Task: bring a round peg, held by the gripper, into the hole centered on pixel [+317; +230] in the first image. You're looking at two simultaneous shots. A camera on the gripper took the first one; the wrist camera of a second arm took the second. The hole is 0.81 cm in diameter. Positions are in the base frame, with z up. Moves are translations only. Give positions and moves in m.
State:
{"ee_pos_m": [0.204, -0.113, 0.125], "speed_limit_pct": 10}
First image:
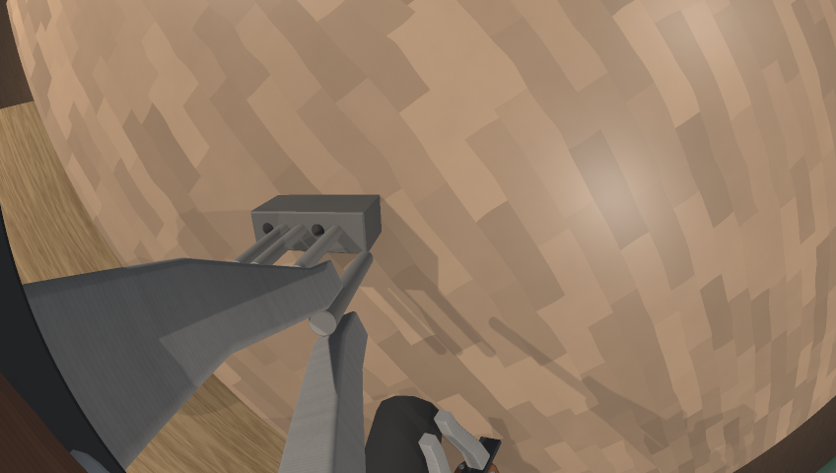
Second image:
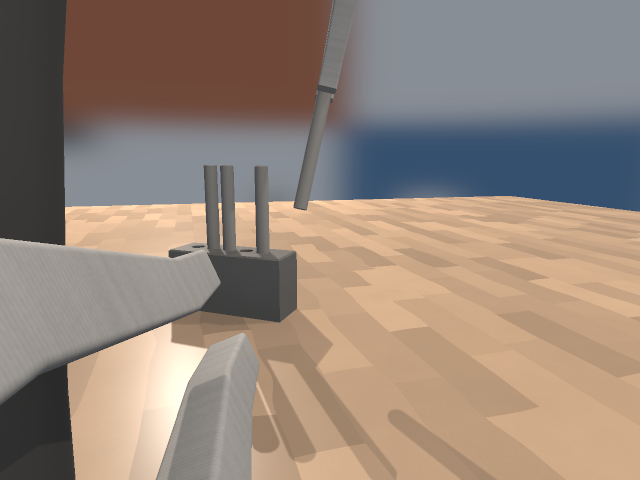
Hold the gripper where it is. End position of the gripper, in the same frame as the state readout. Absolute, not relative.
[0.204, -0.113, 0.125]
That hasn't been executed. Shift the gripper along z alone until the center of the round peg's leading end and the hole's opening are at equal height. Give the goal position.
[0.204, -0.113, 0.098]
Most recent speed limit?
10%
